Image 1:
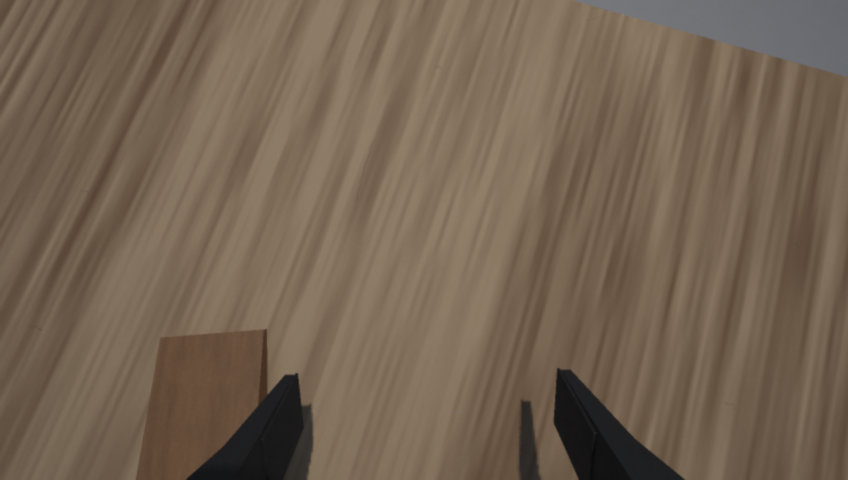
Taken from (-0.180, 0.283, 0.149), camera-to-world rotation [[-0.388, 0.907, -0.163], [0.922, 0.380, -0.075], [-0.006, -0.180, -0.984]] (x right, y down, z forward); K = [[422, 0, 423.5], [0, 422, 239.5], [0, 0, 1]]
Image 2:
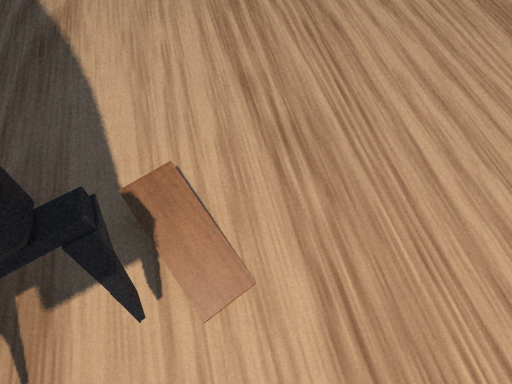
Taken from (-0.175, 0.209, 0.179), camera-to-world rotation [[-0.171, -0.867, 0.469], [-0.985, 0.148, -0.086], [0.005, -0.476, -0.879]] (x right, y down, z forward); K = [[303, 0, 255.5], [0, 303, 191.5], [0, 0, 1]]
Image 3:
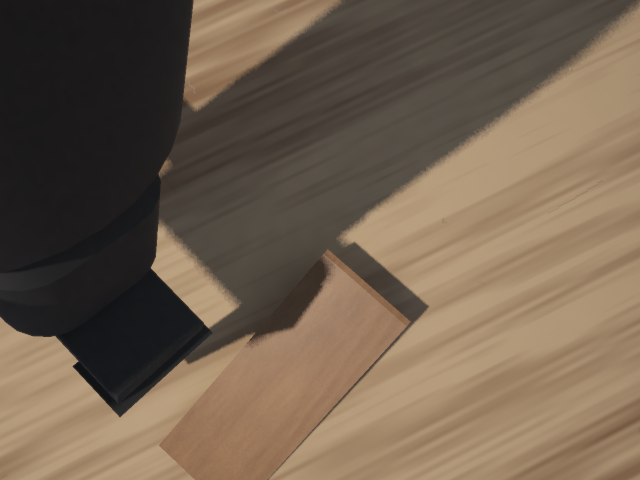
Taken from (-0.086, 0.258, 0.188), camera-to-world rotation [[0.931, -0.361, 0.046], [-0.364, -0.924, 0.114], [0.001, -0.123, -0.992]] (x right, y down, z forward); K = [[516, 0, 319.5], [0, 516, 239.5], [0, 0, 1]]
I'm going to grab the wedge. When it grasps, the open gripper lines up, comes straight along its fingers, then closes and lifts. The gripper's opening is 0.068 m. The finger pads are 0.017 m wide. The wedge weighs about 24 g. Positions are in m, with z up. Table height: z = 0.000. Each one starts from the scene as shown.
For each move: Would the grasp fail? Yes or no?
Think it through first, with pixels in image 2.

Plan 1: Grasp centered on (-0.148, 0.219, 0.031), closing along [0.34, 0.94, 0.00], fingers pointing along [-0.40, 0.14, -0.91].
Open fingertips: (154, 283) and (296, 309)
Their height above the table: 0.031 m
Way in: clear.
Between the pads: nothing. They close 0.024 m short of it.
Answer: Yes

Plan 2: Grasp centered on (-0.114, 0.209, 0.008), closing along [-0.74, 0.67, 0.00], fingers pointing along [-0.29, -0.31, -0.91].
Open fingertips: (203, 291) and (268, 197)
Their height above the table: 0.008 m
Way in: a finger hits the wedge at (190, 282).
Answer: Yes

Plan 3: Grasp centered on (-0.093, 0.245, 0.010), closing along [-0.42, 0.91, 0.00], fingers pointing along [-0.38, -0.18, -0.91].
Open fingertips: (121, 246) and (222, 188)
Their height above the table: 0.010 m
Way in: clear.
The fingers overlap it by 0.015 m from their tips.
Width at the pads: 0.035 m
Once gripped, the pads press on it head-on.
Weight: about 24 g
Center of mass: (177, 224)
The pads can hold that.
Answer: No
